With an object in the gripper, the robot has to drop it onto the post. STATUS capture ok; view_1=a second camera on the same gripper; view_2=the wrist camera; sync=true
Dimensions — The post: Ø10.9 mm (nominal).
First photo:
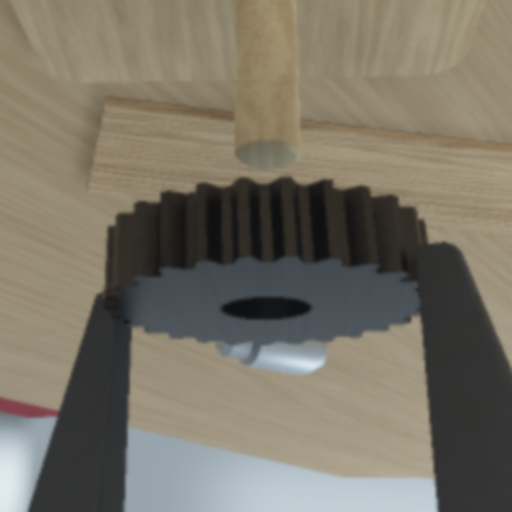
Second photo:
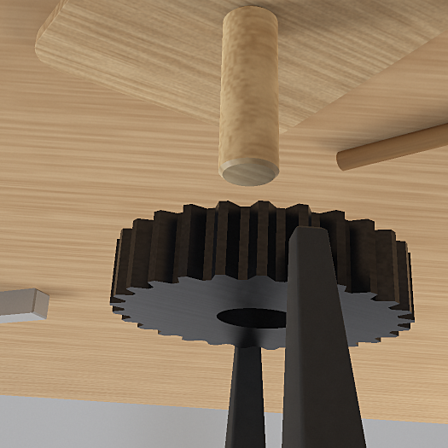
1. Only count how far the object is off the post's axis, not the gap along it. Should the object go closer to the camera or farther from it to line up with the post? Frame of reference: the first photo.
Farther
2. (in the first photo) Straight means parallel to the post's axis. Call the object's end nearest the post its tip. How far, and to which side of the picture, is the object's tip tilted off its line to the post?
2° to the left
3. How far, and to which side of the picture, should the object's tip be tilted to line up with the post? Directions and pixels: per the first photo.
2° to the right
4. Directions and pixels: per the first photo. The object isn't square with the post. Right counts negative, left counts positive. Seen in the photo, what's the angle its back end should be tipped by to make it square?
2°
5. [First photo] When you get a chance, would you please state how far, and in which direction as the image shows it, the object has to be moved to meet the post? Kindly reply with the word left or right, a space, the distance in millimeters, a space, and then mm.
right 0.9 mm
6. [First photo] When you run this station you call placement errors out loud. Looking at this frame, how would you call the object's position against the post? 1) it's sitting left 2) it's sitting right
1
